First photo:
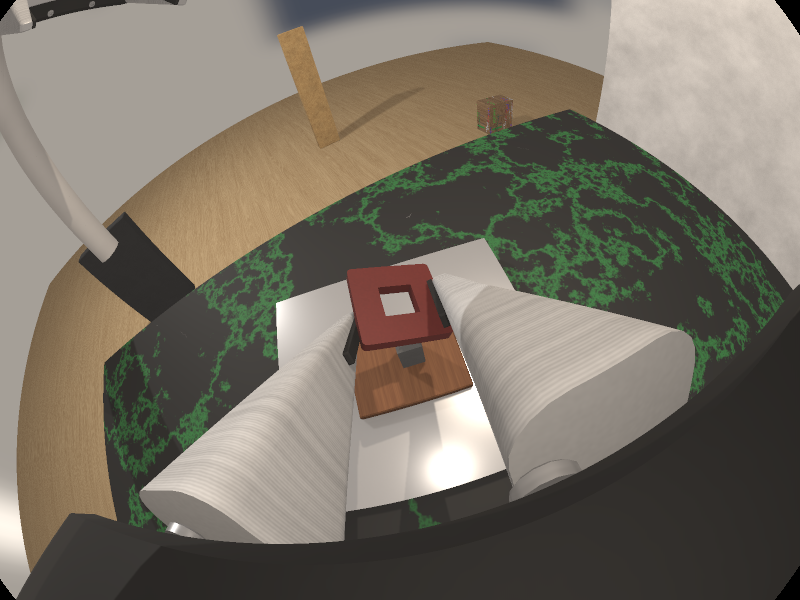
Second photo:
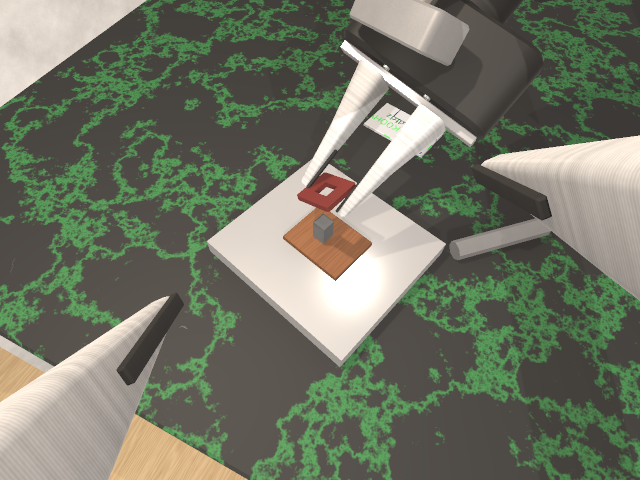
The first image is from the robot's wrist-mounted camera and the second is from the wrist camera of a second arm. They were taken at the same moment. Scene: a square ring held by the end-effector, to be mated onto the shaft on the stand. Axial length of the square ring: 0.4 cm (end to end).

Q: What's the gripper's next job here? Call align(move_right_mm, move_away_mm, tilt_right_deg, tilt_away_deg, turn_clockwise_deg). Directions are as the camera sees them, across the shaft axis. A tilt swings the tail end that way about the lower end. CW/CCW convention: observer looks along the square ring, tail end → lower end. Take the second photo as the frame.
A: align(-1.3, -2.2, 15, -13, 1)
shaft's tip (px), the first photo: [405, 336]
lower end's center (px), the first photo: [396, 306]
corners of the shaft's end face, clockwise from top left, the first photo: [395, 332], [411, 327], [416, 341], [399, 346]
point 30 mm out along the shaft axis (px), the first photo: [393, 301]
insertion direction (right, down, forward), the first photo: [0.17, 0.53, 0.83]
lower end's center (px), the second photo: [327, 193]
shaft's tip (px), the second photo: [323, 220]
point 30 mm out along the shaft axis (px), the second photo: [325, 196]
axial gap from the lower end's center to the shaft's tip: 3.00 cm
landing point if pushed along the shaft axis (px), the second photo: [325, 218]
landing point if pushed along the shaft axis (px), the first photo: [407, 341]
